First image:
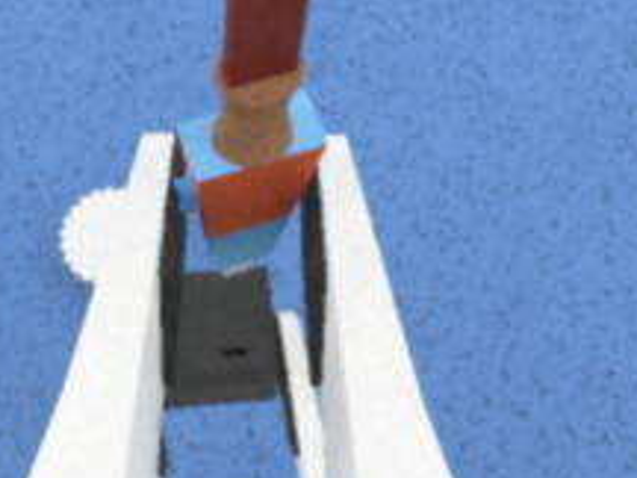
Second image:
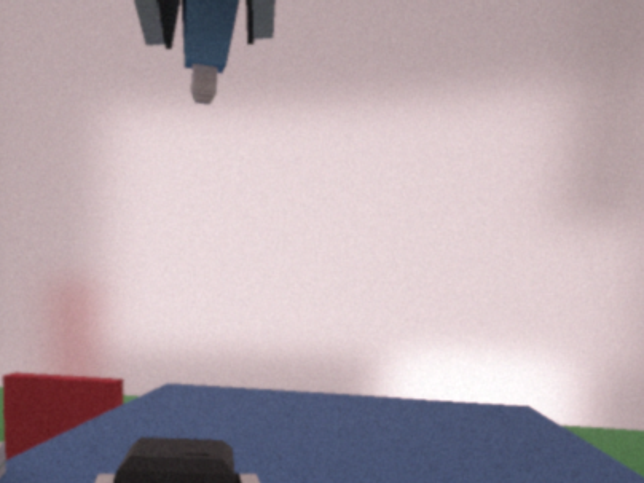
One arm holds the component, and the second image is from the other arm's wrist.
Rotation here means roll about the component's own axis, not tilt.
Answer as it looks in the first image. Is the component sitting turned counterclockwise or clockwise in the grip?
Counterclockwise

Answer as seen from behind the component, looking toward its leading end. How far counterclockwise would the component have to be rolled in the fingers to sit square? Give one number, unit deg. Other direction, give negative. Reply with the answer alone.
-20

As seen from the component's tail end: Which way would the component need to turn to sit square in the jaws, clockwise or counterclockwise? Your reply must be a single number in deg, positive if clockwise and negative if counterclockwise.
20

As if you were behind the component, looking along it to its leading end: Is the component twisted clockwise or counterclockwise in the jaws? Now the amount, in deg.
20° counterclockwise
